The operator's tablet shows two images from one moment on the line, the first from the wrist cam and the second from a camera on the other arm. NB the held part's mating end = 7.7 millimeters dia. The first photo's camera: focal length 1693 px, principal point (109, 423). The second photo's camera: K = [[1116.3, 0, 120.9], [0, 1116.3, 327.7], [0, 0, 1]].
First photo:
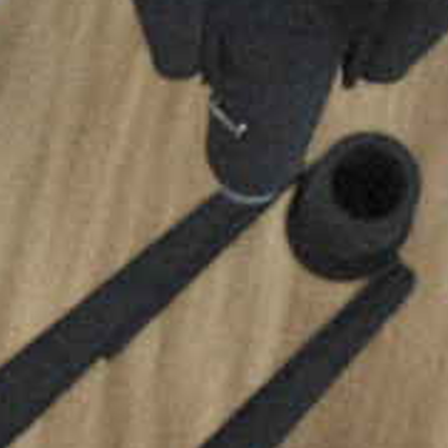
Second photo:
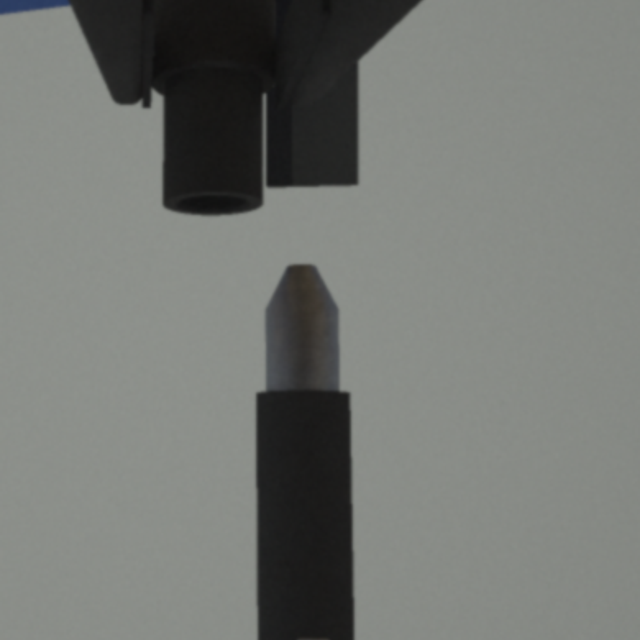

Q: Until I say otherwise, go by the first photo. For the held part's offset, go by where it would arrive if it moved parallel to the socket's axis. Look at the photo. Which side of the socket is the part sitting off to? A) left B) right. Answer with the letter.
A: A
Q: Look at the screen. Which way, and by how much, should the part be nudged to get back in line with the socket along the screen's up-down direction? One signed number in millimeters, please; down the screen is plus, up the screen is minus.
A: -1.1 mm
